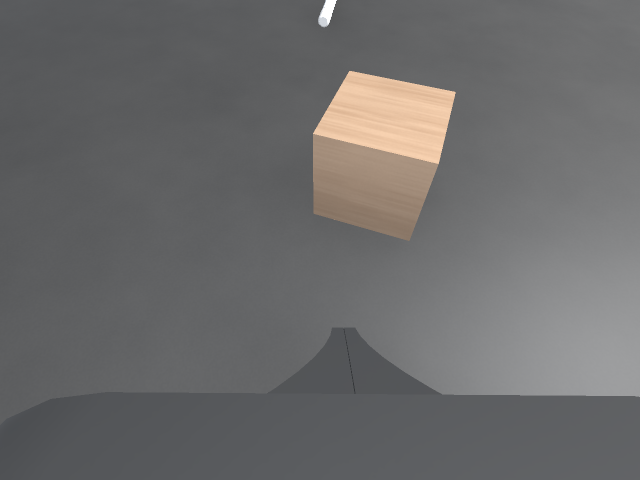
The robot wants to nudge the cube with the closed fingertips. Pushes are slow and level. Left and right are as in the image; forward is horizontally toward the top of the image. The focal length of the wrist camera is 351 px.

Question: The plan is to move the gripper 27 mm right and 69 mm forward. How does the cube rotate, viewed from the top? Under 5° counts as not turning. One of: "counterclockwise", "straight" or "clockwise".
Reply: counterclockwise
